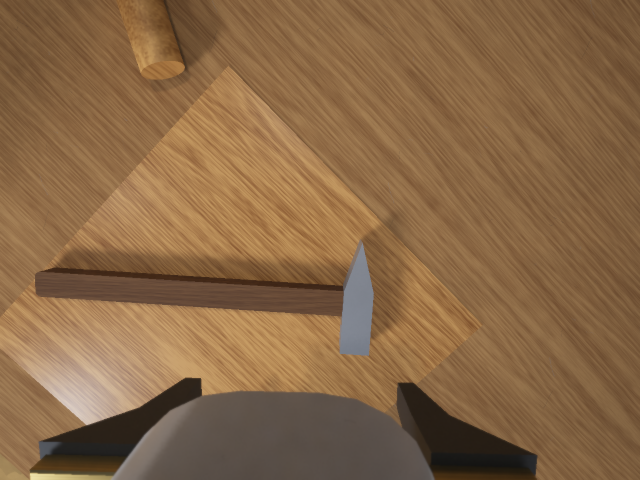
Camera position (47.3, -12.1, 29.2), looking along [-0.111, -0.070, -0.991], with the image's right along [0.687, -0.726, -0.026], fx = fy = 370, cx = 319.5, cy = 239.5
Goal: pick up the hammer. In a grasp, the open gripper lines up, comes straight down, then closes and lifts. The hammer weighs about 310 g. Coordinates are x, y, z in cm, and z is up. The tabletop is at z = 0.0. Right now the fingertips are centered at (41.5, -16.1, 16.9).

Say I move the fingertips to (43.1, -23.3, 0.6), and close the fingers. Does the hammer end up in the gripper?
No.

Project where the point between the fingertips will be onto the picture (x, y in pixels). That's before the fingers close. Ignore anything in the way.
(395, 328)

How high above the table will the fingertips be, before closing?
0.6 cm

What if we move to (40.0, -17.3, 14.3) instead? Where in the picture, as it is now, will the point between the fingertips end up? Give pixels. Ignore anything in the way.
(300, 401)

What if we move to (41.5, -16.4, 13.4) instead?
(309, 353)

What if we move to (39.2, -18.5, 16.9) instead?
(301, 477)

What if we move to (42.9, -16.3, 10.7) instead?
(330, 311)
